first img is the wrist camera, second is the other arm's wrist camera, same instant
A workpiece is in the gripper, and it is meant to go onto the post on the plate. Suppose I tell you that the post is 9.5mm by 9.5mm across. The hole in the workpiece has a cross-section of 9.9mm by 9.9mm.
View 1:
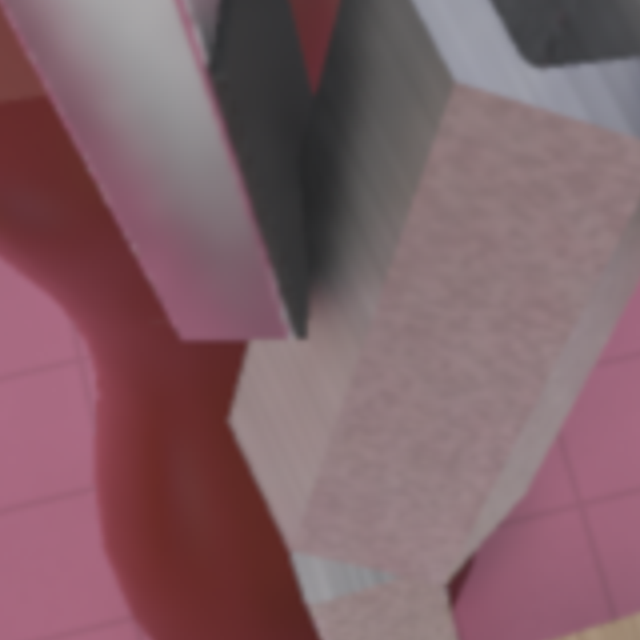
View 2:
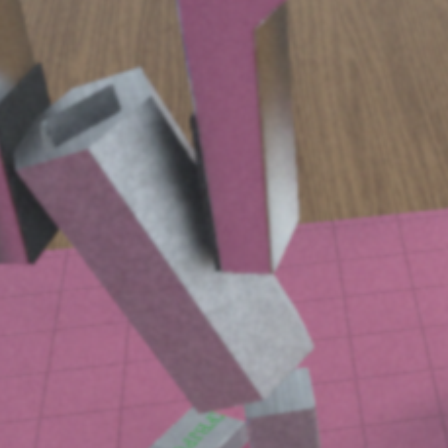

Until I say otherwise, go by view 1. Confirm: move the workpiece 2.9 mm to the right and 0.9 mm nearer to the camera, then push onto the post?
Not yet. That move goes the wrong way. Tilt the workpiece's top 21 degrees to the left, pivoting on its bottom. Turn it 8 degrees clockwise, as seen from its top. Shift the workpiece 2.9 mm to the left and 0.9 mm nearer to the camera. Then push it straight on.

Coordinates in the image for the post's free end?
(354, 527)

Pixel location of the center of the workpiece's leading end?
(379, 460)

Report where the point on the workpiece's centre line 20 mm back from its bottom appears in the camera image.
(458, 265)

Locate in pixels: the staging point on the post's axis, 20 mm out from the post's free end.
(302, 367)

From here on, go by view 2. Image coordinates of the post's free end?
(277, 392)

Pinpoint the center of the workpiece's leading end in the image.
(250, 363)

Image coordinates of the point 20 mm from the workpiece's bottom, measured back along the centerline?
(172, 251)

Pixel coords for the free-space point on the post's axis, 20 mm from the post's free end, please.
(259, 270)

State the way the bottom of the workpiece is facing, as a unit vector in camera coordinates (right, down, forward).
[0.36, 0.72, 0.59]

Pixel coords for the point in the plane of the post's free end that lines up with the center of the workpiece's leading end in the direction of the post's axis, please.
(256, 399)

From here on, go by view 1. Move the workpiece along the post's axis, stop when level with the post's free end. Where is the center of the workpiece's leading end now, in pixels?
(392, 504)
